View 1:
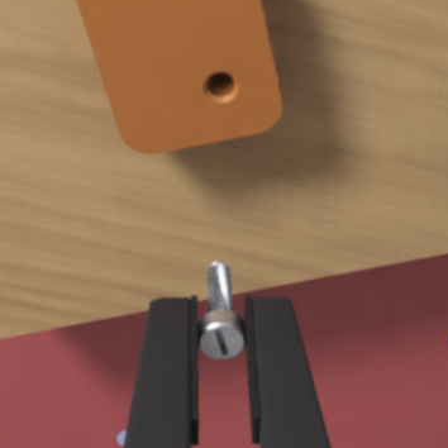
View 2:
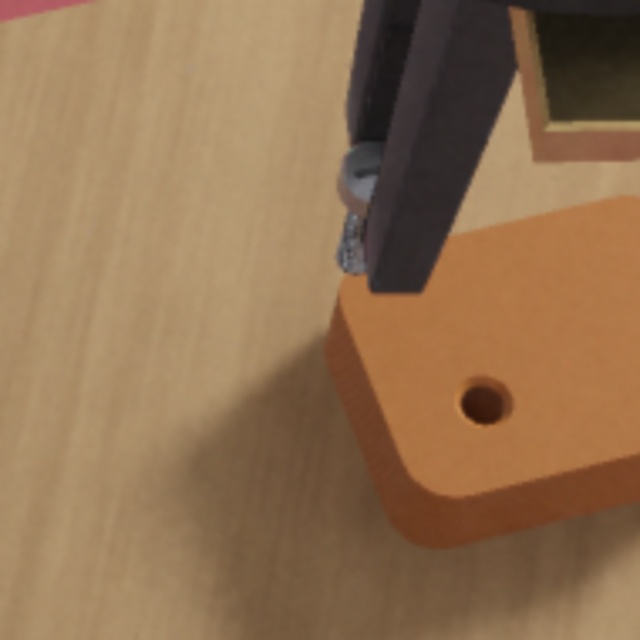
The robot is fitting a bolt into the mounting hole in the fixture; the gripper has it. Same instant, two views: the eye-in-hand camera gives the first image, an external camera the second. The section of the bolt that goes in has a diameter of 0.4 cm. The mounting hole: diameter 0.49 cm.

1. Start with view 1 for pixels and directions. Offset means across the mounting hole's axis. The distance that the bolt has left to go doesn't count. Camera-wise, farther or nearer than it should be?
Farther
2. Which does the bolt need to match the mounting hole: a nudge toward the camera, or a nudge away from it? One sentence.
It needs a nudge toward the camera.
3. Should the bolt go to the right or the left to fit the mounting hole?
It should go to the right.
